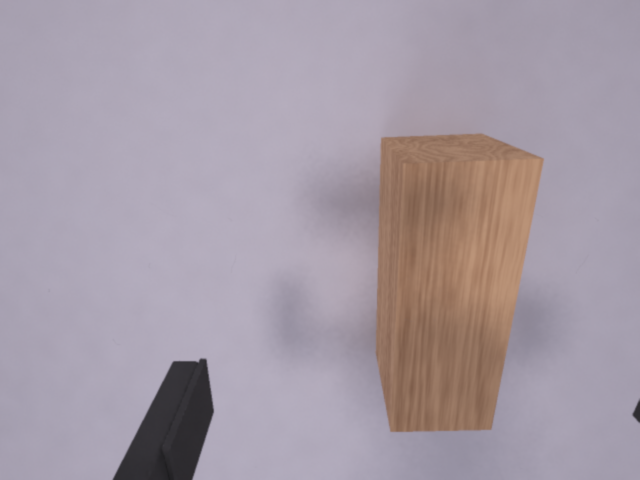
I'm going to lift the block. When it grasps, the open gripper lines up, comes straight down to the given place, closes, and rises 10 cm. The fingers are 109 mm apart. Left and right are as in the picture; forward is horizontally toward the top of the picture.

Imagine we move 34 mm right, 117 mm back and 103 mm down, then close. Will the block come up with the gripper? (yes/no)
no
